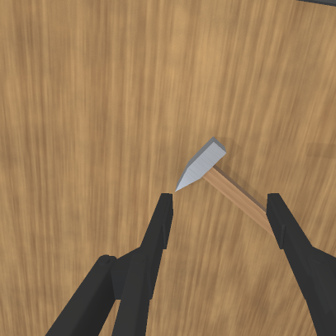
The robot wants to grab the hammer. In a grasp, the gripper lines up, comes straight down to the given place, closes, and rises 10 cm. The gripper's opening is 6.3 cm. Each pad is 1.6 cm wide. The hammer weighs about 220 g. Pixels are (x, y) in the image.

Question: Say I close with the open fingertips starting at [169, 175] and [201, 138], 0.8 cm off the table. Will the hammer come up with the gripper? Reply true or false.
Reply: false
